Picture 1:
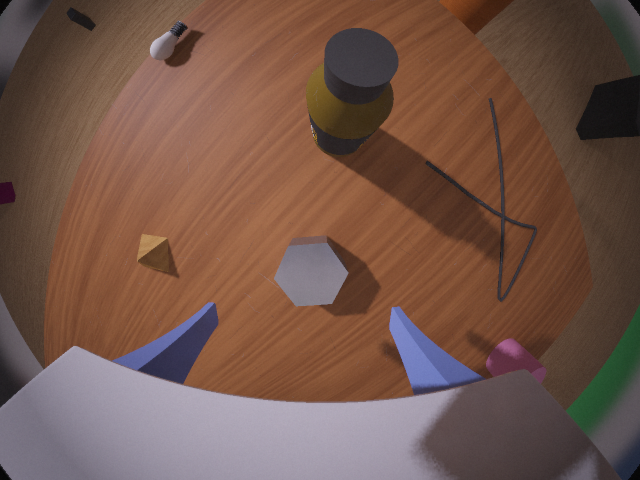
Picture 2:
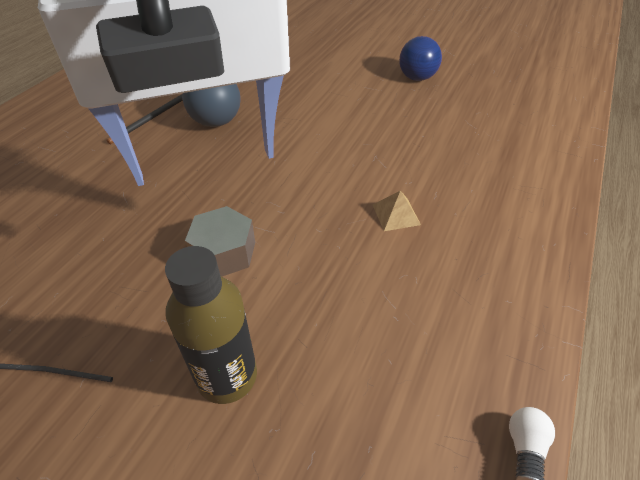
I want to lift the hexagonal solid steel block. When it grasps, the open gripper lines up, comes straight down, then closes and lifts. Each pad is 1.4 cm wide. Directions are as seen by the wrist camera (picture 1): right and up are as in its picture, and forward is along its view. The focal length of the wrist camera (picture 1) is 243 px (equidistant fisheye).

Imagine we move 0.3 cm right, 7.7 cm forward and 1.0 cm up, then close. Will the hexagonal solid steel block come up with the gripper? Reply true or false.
true

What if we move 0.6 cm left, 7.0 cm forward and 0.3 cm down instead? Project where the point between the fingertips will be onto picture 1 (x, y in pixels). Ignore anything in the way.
[300, 294]

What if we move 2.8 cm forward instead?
[304, 304]
